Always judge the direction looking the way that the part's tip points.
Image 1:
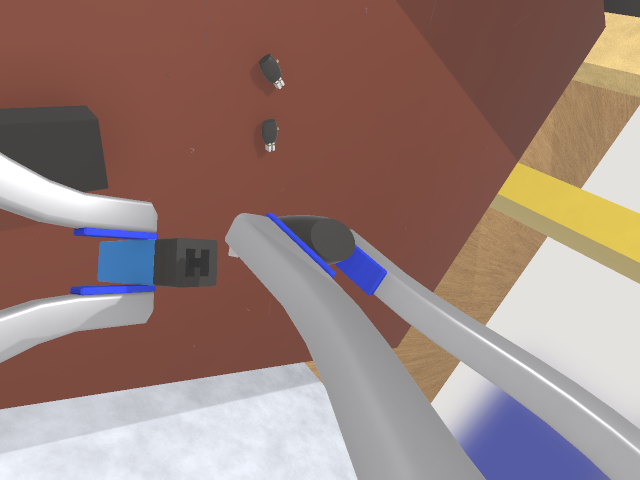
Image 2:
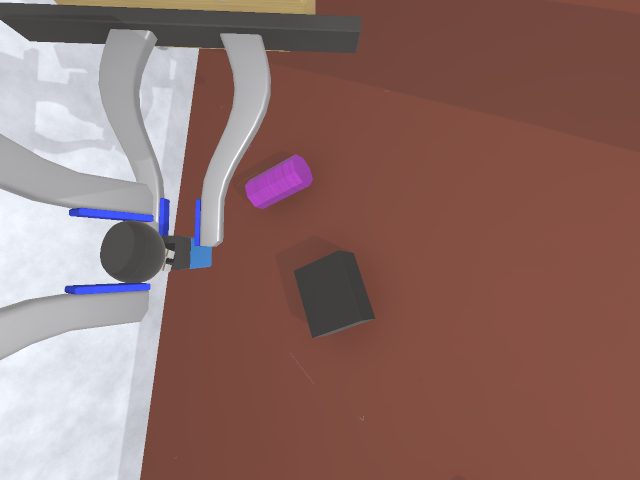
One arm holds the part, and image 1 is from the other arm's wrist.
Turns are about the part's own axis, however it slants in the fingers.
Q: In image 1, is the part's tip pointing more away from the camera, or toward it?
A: away
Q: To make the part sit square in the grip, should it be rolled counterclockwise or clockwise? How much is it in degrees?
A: 8.8° counterclockwise
